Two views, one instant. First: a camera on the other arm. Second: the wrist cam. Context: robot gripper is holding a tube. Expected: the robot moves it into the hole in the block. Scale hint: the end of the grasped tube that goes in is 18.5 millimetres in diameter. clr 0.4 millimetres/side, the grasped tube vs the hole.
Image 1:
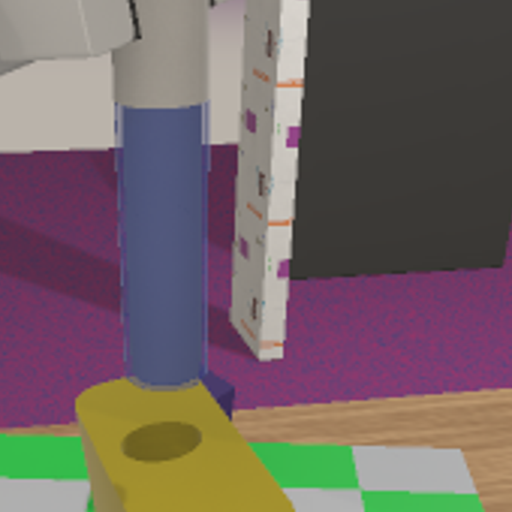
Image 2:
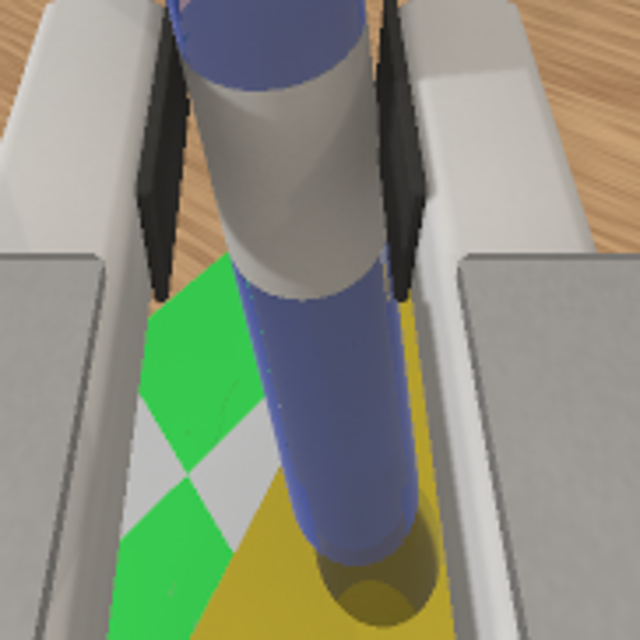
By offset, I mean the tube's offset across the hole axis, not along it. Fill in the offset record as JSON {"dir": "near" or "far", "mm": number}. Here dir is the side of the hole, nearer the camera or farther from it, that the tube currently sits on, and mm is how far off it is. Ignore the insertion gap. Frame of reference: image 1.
{"dir": "far", "mm": 1}
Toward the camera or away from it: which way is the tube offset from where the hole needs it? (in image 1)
Away
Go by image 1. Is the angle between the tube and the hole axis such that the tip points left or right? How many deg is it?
6° left
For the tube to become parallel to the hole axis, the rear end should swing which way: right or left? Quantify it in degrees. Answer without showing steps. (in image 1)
6° left
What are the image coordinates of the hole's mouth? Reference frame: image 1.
(161, 441)
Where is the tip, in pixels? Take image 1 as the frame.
(165, 376)
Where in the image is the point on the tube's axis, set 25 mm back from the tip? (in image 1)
(164, 266)
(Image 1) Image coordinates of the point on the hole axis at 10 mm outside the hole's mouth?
(155, 402)
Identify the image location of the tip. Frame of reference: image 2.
(354, 485)
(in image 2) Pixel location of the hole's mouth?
(377, 538)
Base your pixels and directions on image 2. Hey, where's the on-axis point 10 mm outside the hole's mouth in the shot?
(377, 511)
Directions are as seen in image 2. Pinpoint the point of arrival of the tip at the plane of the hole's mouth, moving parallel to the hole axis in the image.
(355, 528)
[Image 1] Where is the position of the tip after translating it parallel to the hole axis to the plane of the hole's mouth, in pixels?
(174, 436)
